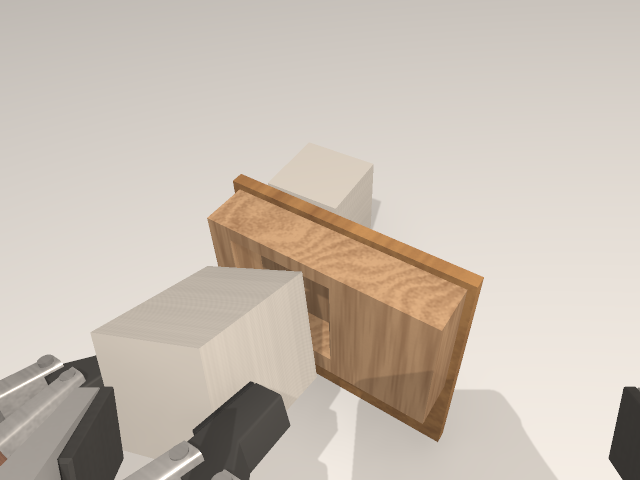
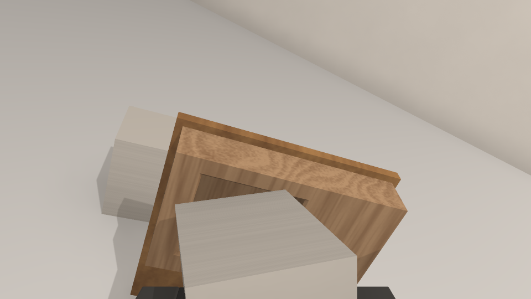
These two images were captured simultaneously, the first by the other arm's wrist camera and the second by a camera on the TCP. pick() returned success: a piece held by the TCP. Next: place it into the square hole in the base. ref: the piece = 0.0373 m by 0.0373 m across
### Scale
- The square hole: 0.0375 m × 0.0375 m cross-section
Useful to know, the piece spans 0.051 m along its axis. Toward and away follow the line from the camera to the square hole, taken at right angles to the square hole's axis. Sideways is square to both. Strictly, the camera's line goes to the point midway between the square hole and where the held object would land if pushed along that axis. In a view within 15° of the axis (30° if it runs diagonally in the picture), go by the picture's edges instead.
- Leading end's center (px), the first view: (261, 320)
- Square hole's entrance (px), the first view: (282, 301)
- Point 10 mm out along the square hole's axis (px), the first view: (264, 321)
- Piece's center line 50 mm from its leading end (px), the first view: (159, 401)
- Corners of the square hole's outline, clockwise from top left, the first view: (232, 243), (326, 289), (328, 356), (246, 311)
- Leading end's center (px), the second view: (235, 248)
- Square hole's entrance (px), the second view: (238, 228)
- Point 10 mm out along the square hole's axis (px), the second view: (238, 248)
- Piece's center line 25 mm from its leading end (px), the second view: (252, 286)
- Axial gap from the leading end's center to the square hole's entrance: 10 mm
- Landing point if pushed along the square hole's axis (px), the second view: (235, 227)
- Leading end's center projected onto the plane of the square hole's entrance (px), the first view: (279, 300)
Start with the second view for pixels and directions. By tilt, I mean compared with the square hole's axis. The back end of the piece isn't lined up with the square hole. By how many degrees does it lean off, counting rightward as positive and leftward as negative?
+11°
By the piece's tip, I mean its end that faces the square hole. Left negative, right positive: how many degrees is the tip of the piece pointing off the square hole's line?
-11°
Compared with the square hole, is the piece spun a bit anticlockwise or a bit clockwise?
anticlockwise
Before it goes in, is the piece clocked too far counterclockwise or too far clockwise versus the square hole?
counterclockwise
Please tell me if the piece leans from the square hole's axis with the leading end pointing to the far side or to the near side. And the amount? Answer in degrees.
Far side, 21 deg
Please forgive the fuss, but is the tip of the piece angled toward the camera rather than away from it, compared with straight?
No
